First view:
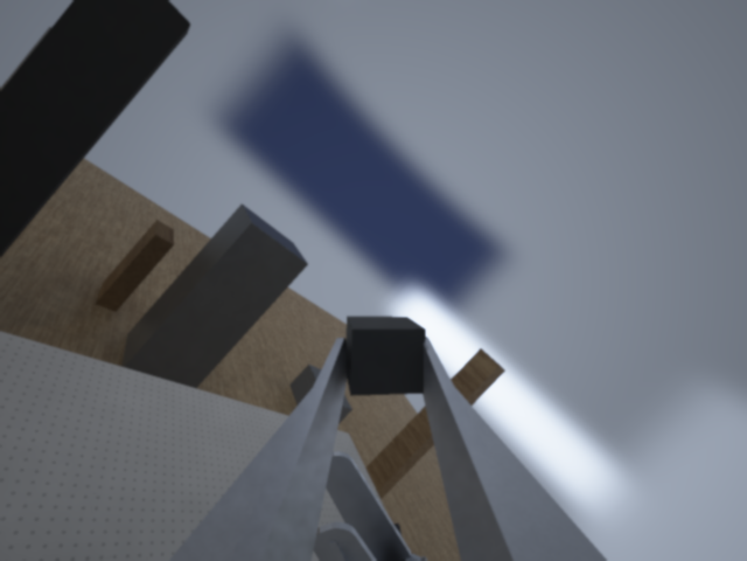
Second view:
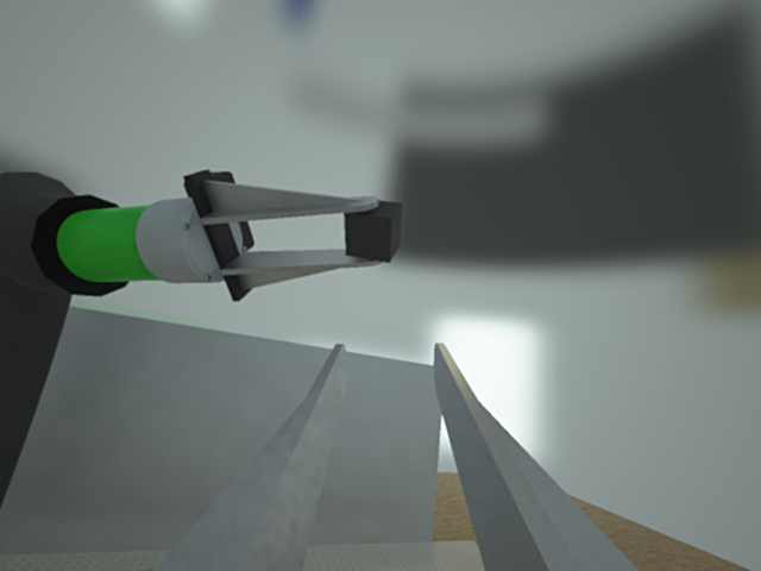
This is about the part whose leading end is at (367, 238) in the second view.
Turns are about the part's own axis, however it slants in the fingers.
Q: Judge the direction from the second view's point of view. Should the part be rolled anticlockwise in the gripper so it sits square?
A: Yes

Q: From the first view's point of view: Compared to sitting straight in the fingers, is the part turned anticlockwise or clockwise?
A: Anticlockwise

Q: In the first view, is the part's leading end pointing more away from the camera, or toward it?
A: Away

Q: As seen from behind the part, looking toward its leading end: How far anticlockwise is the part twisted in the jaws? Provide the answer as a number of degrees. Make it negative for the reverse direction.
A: 10

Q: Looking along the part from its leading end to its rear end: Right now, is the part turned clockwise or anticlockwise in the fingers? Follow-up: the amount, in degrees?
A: Clockwise, 10°
